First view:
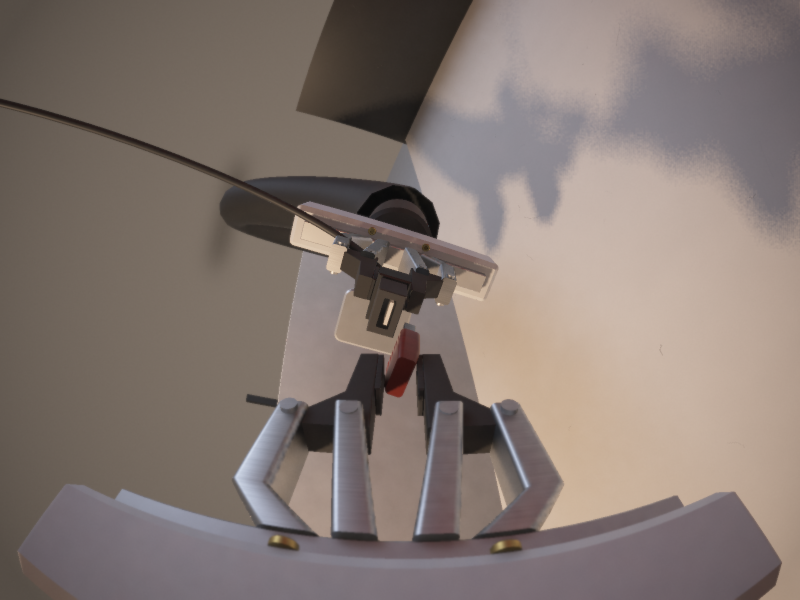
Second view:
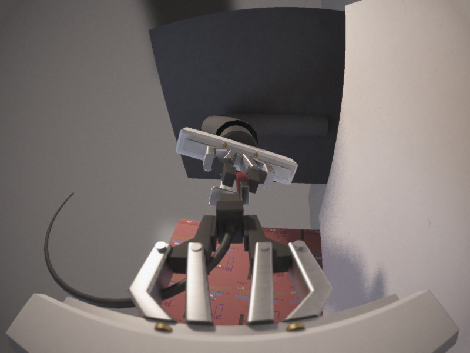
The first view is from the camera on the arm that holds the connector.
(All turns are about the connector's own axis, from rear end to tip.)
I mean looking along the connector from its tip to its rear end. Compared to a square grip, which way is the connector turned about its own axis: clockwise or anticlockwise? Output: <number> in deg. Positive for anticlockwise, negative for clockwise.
20

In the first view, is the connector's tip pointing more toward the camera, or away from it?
Away
